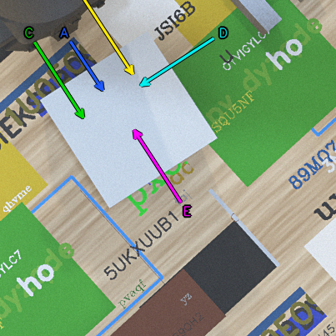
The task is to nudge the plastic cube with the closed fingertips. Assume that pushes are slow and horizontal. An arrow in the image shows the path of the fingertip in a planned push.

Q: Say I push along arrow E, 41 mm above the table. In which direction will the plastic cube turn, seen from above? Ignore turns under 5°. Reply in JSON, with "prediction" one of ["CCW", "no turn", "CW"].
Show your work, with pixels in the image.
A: The push goes from (180, 201) to (134, 131).
In the image, it goes mostly up.
The center of mass is at (127, 123).
The push's line passes through the center of mass.
Pushing up, through the center of mass, slides it with almost no turn.
Answer: {"prediction": "no turn"}
